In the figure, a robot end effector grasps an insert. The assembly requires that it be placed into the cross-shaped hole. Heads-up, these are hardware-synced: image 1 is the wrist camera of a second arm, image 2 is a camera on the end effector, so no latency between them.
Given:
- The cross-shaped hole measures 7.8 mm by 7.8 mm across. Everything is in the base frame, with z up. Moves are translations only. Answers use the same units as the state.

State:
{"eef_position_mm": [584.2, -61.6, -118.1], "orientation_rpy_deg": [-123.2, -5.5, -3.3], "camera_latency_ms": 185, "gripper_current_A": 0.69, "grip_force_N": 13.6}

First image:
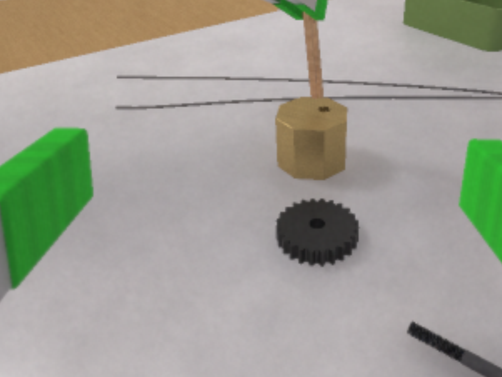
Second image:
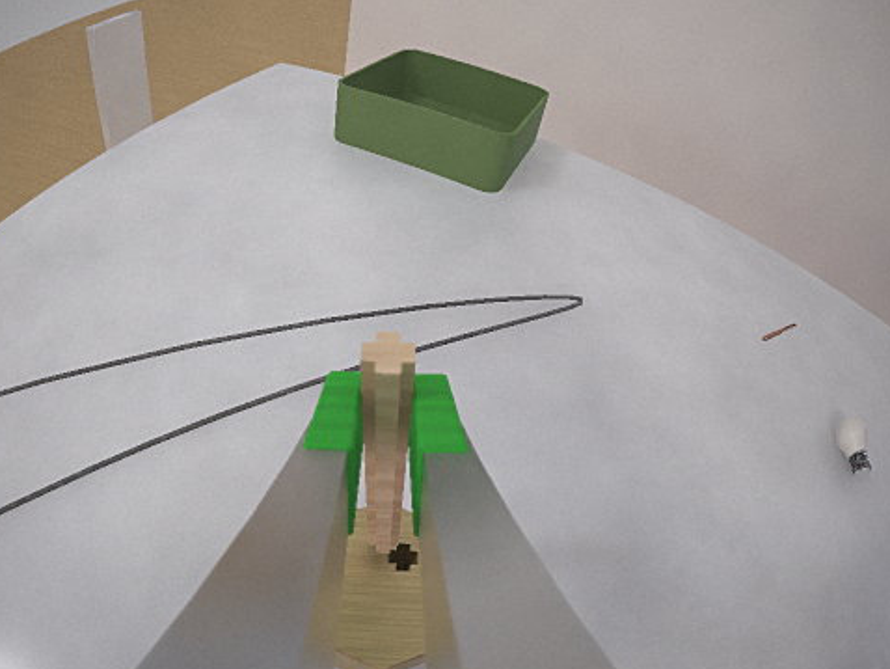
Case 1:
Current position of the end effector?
[584.2, -61.6, -118.1]
